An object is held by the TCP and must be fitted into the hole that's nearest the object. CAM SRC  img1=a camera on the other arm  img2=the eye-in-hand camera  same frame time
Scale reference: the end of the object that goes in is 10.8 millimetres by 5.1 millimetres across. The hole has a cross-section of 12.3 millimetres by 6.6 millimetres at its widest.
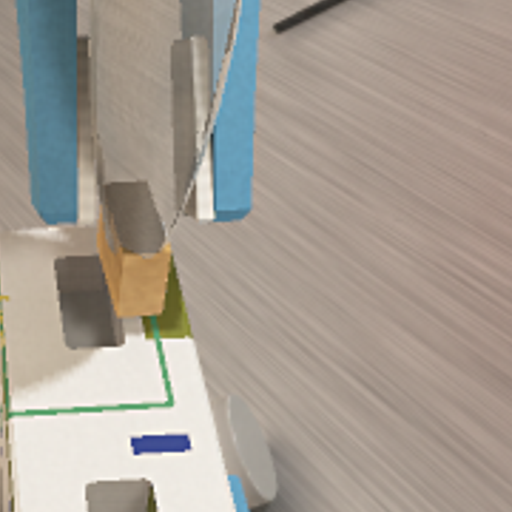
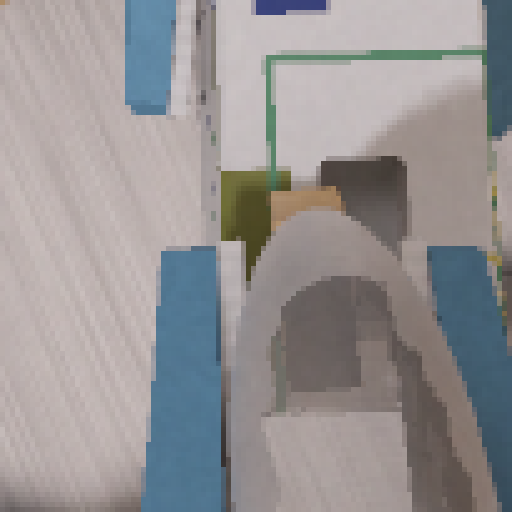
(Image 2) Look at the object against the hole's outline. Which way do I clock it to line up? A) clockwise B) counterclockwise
A
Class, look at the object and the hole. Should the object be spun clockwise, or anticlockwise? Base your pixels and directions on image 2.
clockwise
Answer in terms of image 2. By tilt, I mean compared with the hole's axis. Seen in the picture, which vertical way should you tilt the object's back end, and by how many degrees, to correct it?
Up, 4.8°
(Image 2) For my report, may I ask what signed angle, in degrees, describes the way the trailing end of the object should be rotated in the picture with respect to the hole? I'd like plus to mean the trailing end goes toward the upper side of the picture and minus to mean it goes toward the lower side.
+4.8°
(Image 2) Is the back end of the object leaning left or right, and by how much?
Left, 1.8°
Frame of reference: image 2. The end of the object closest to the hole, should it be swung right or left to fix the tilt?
It should be swung left.
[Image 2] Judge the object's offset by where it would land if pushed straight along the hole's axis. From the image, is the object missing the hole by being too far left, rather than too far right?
Yes
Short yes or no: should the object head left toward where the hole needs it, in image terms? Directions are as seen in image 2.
No
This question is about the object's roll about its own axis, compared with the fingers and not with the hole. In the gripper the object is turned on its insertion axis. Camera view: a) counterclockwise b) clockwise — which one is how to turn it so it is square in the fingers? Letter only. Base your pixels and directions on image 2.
b
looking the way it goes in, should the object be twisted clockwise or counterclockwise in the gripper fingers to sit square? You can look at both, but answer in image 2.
clockwise
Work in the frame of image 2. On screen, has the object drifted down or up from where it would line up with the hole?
Down
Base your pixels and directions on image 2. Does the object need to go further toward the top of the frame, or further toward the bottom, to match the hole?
Further toward the top
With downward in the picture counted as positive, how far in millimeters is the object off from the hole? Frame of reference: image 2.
+1.0 mm
